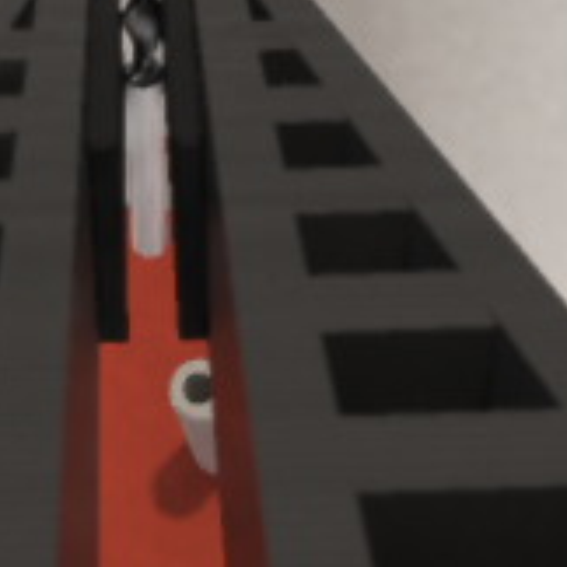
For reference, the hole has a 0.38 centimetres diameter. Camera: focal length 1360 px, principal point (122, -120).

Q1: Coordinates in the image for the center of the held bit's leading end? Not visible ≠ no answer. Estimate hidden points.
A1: (149, 243)
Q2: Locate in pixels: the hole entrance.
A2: (198, 388)
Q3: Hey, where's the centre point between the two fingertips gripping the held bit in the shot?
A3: (141, 4)
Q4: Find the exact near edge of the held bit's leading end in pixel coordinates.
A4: (155, 258)
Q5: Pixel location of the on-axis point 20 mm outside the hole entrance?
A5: (172, 317)
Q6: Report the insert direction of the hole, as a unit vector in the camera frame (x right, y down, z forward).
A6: [0.18, 0.65, 0.74]
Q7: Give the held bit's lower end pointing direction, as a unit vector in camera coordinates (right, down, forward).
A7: [0.03, 0.70, 0.72]
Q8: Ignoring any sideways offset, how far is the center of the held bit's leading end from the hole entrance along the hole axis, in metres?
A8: 0.0413 m
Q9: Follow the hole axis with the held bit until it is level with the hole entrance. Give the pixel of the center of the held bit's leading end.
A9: (209, 405)
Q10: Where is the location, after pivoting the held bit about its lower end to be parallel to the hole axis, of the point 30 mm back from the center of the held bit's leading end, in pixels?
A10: (83, 64)
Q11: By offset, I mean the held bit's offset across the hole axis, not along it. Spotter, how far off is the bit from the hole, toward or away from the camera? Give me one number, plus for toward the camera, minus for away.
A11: +2.3 mm
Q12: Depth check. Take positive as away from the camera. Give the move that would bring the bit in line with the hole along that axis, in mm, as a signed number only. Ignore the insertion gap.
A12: +2.3
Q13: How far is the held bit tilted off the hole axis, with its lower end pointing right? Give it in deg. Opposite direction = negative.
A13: -9
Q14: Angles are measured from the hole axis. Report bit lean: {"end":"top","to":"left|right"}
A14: {"end":"top","to":"right"}
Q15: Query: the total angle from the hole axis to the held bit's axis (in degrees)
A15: 9°
